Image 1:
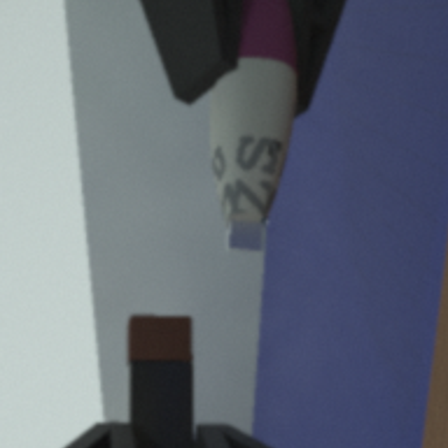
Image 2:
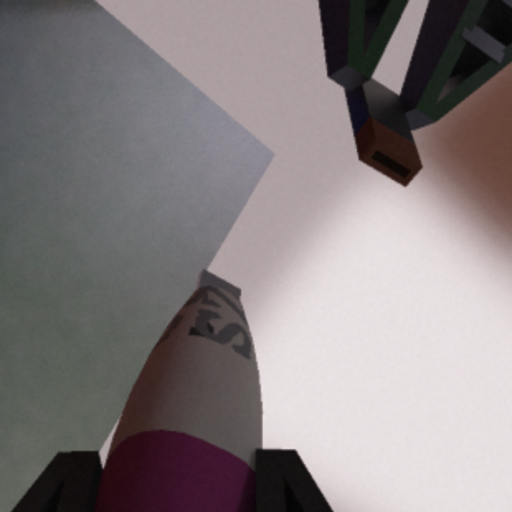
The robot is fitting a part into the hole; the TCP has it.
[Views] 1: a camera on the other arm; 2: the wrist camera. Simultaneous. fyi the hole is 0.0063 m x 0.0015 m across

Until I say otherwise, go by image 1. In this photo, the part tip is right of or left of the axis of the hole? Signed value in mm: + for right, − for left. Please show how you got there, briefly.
Tip at [244, 251], hole at [159, 319]
Gap along the axis ≈ 19.1 mm
Pushed straight in, it lands at [246, 355]
Its miss has a component of 85.9 px right
Scale that way ≈ 6.41 px/mm
Offset = 85.9 / 6.41 = 13.4 mm
Final answer: 13.4

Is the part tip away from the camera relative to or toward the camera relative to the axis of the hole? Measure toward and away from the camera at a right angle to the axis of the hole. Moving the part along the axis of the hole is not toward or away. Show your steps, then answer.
Image 1: tip at [244, 251], hole at [159, 319]
Image 2: tip at [220, 281], hole at [391, 164]
Let g be the gap along the axis, d the offset away from image 1's camera, and s the offset to the right in image 1
s ≈ 13.4 mm
In image 1 it looks 11.6 mm out along the axis: 0.95 g - 0.32 d + 0.03 s = 11.6
In image 2 it looks -25.0 mm across the axis (right is positive): -0.9 d - 0.43 s = -25.0
Solving: g = 19.0 mm, d = 21.4 mm
Final answer: away

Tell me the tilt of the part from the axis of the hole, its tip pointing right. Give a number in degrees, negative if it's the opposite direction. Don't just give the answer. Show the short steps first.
Tip at [244, 251]
50 mm back along its center line: [256, 13]
If it were straight, that would be at [238, 1]
The difference has a component of 19.0 px right
At about 5.39 px/mm, that's 19.0 / 5.39 = 3.5 mm
Its back end leans asin(3.5 / 50) = 4° that way, so its tip points left
Final answer: -4

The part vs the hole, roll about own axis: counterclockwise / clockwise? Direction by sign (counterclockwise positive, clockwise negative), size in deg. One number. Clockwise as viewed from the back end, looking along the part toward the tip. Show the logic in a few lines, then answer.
Across its tip, its midline runs from [227, 249] to [261, 252]
Matched to the hole, that would run from [227, 249] to [261, 253]
So it's rolled about 1° clockwise
Final answer: -1

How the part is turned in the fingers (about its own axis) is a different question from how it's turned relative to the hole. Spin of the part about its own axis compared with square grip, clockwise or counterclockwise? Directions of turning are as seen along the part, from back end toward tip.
clockwise

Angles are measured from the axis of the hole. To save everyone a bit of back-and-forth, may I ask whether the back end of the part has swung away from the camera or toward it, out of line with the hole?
Away
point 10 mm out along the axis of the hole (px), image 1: [159, 252]
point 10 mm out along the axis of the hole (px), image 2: [401, 201]
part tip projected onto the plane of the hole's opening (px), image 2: [223, 203]

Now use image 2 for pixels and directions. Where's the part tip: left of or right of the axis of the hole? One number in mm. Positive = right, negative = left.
-25.0

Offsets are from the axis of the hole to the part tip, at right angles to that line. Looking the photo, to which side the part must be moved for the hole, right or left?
Right
